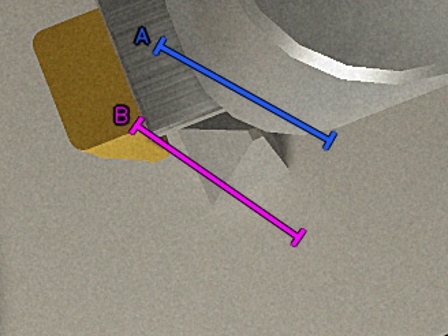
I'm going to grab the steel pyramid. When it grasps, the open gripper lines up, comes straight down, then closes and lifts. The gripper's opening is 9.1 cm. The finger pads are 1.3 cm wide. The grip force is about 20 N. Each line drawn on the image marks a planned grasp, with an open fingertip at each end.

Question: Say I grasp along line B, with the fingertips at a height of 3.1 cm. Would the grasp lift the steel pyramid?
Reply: No.
